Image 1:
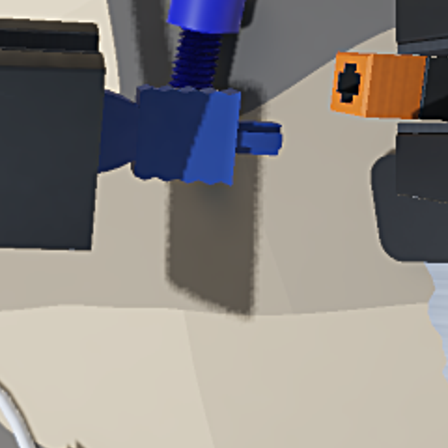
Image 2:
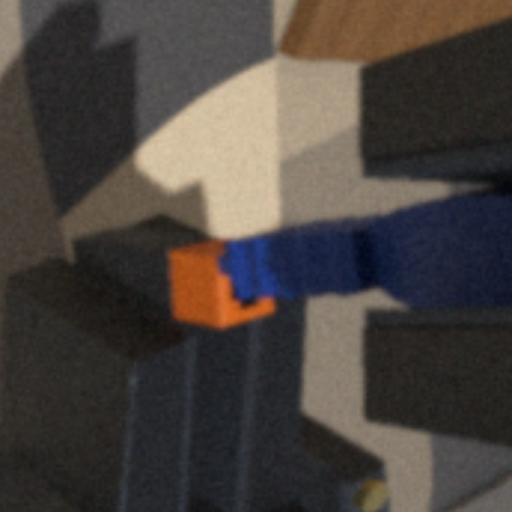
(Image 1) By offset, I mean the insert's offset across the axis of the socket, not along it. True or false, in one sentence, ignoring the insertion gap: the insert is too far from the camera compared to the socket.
True, it is too far from the camera.
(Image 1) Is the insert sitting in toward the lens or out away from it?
out
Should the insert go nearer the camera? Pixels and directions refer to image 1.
Yes
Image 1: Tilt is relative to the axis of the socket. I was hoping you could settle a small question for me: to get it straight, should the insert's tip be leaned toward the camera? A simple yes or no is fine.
No
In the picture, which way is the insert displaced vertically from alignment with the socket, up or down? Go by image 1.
Down
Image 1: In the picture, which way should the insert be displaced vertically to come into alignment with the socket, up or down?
Up
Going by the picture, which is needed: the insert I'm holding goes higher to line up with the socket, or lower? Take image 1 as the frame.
higher
